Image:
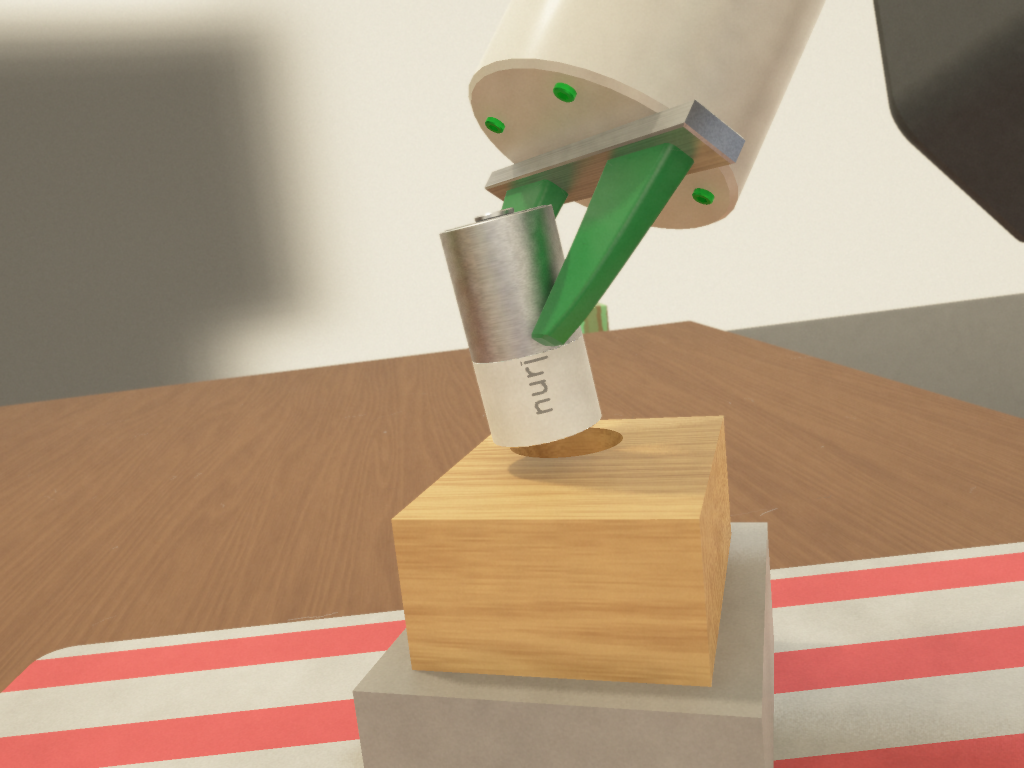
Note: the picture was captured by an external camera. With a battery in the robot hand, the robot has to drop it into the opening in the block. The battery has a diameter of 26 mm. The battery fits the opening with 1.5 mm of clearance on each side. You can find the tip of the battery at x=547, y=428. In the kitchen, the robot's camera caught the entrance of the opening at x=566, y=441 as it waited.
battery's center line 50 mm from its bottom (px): x=494, y=217
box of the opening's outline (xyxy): [510, 427, 623, 457]
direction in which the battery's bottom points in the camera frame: [0.24, 0.95, 0.18]
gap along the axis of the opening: 8.4 mm
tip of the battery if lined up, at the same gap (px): x=563, y=410
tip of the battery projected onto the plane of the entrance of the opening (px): x=550, y=463
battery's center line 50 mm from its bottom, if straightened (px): x=525, y=212
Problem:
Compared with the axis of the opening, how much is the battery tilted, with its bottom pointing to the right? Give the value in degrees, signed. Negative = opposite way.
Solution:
8
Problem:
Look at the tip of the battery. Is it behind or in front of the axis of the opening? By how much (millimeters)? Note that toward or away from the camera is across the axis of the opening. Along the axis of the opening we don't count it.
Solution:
in front, 18.5 mm
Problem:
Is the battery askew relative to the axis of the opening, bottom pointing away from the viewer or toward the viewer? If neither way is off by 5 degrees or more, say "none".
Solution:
none
